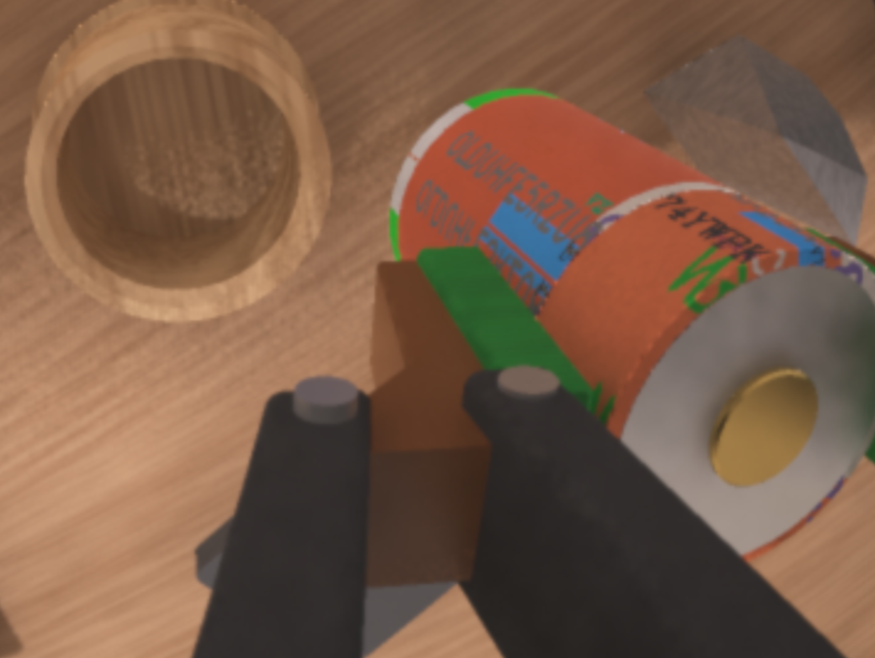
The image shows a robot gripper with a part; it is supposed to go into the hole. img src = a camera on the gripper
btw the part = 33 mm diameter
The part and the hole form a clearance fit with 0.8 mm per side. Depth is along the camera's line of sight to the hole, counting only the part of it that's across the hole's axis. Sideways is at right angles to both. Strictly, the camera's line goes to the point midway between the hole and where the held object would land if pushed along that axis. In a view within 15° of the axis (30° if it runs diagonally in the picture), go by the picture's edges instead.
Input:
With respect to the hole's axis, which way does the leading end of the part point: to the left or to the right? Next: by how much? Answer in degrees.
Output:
5° left
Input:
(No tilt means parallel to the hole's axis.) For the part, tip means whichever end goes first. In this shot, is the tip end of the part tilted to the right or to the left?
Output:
It's tilted to the left.
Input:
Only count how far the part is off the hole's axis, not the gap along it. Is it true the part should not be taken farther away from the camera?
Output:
Yes
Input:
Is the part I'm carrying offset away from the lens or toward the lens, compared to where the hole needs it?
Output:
It's offset away from the lens.
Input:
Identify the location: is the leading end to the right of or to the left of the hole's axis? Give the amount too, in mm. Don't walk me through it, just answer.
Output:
38.2 mm right
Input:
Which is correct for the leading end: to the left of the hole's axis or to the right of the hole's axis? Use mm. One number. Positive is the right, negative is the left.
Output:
38.2
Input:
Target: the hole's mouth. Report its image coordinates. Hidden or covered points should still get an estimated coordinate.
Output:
(178, 182)
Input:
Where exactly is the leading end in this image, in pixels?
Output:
(503, 207)
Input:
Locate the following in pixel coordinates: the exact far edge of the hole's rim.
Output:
(234, 282)
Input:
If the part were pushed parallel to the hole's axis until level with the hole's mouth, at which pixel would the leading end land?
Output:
(482, 183)
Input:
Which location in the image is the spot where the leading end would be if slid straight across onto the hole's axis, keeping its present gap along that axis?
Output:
(179, 206)
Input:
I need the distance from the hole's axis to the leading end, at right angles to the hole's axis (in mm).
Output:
43.7
